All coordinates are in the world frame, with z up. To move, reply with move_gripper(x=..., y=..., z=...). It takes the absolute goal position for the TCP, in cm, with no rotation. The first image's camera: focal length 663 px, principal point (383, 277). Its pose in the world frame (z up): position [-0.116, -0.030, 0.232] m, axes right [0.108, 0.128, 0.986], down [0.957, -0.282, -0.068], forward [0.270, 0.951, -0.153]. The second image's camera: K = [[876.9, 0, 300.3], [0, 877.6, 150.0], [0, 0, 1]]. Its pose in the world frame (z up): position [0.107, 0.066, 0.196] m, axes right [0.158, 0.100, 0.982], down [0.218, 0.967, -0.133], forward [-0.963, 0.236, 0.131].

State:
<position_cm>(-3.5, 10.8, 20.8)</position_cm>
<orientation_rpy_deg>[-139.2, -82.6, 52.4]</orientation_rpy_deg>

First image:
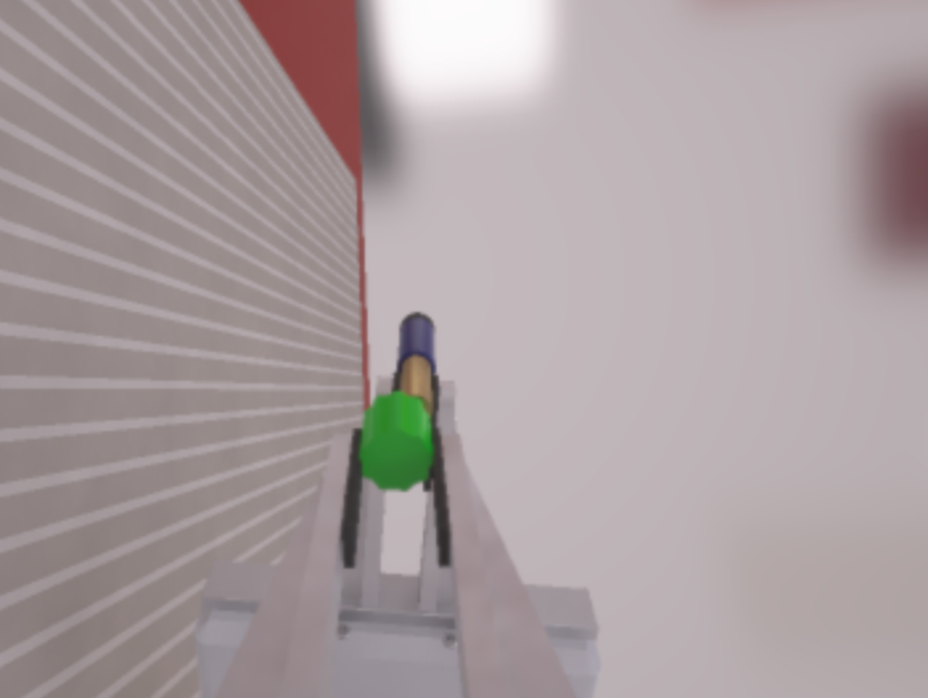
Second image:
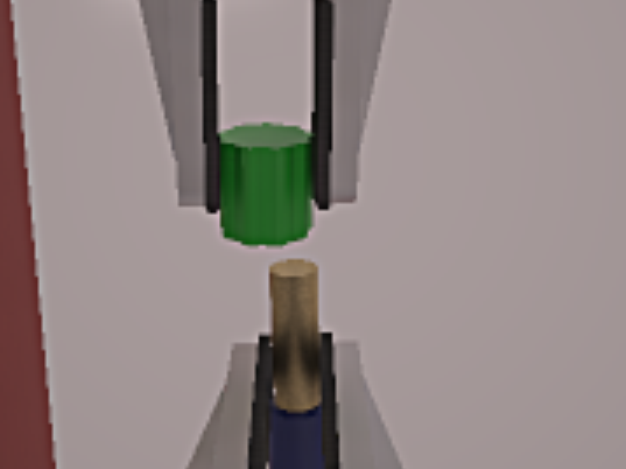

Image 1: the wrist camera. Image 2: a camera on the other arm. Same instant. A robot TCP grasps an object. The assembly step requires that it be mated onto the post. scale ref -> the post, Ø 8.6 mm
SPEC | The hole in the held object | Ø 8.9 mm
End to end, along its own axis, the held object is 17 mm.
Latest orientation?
[-139.2, -82.6, 52.4]
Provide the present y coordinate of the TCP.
10.8
